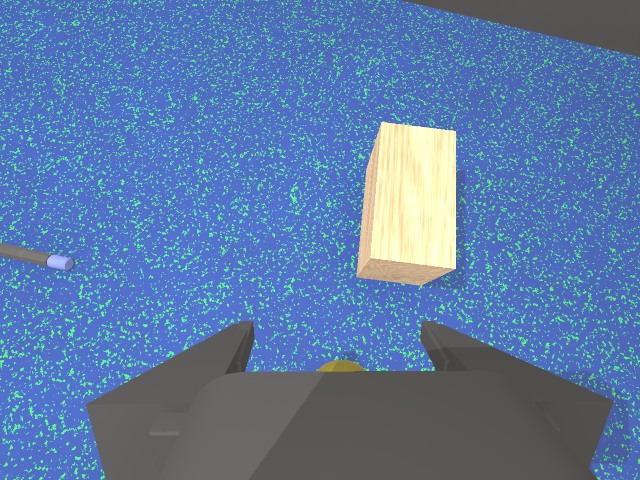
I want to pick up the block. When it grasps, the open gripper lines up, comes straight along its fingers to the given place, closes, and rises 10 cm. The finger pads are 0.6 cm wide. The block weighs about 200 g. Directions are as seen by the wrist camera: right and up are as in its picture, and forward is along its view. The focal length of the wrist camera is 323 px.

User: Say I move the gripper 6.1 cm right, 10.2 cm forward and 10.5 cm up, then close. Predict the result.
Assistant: It's held firmly, and lifts cleanly.

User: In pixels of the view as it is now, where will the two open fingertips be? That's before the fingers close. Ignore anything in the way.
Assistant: (371, 138) and (462, 139)

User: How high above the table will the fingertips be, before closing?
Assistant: 6.1 cm
